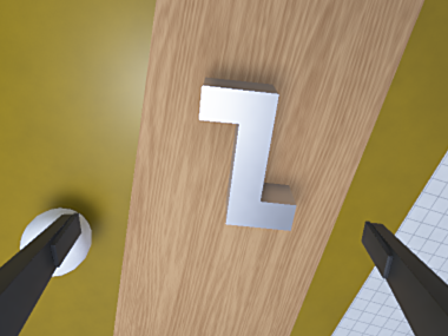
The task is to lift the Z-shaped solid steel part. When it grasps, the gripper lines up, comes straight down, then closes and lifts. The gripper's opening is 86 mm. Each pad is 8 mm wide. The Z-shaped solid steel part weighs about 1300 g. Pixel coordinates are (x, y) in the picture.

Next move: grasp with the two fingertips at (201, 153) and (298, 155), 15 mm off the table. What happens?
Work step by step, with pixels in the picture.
Way in: clear.
The fingers overlap it by 19 mm from their tips.
Width at the pads: 27 mm
Once gripped, the pads press on it about 5° from head-on.
Weight: about 1300 g
Center of mass: (248, 155), 0 mm horizontally from the middle of where it's gripped
The pads can hold that.
Answer: It's held firmly, and lifts cleanly.
